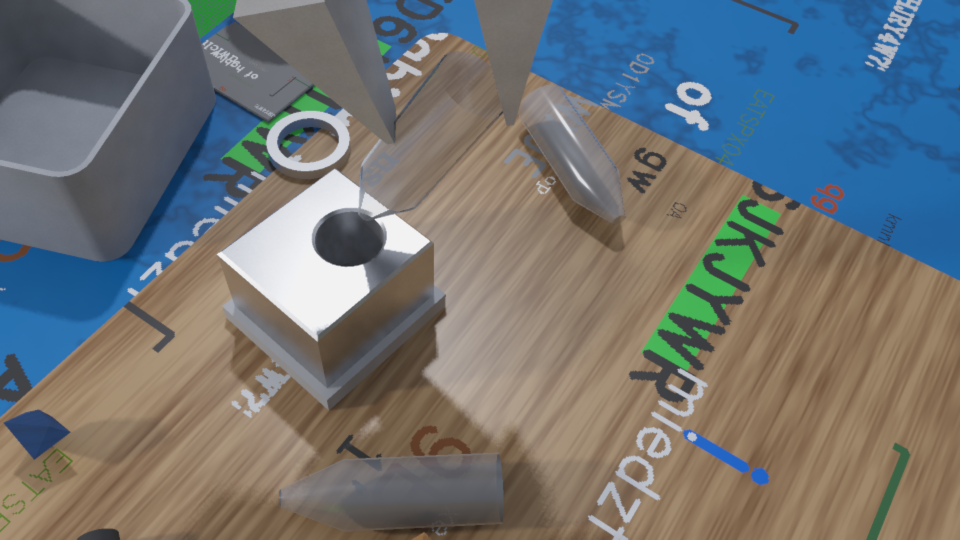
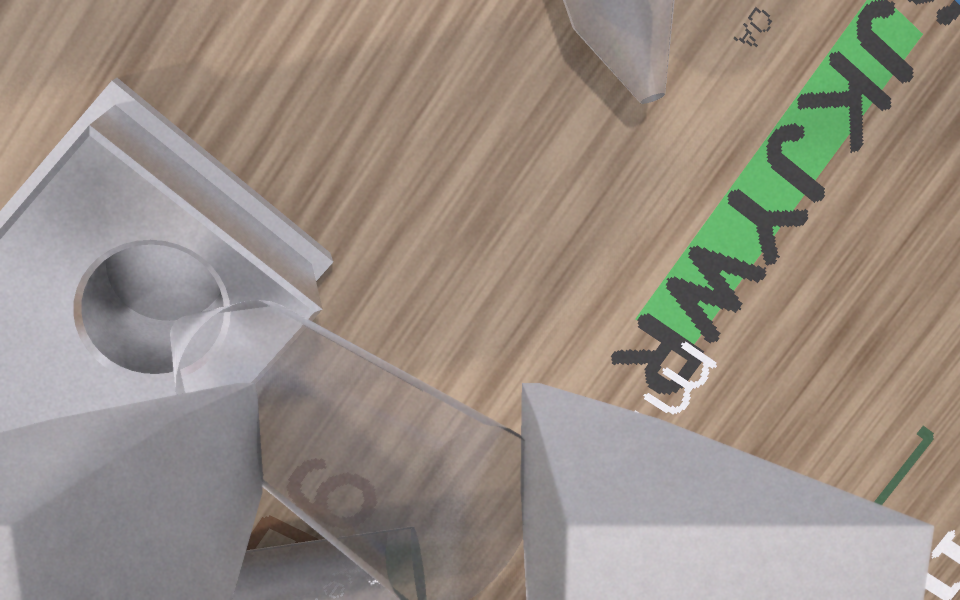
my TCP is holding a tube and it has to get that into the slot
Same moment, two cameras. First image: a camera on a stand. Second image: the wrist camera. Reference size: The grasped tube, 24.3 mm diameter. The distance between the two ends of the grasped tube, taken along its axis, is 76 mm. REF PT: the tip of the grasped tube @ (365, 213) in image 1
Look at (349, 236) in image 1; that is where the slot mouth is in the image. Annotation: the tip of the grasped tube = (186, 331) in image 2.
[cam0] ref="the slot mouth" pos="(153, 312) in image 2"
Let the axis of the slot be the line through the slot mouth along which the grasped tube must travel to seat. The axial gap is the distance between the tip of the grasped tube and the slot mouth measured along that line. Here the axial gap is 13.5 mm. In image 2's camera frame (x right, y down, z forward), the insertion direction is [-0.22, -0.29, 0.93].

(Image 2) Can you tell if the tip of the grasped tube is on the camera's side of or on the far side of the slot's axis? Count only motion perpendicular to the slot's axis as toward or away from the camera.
camera's side
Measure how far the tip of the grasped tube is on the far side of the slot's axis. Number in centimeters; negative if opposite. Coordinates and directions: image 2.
-0.23
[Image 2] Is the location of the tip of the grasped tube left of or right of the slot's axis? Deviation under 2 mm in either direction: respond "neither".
right
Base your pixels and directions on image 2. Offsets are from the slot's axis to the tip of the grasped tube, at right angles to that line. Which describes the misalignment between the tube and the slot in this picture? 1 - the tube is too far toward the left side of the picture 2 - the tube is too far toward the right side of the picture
2
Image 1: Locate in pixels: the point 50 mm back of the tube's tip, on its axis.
(432, 134)
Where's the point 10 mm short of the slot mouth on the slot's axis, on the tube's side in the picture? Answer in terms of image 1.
(347, 219)
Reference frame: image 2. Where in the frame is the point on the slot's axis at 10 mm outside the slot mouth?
(148, 329)
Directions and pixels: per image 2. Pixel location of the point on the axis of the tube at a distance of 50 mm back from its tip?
(345, 438)
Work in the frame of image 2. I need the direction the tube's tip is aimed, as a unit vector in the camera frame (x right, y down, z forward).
[-0.66, -0.28, 0.70]
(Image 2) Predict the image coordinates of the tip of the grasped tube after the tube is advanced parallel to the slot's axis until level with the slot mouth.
(190, 309)
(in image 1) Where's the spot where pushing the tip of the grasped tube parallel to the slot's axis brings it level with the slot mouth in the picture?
(367, 236)
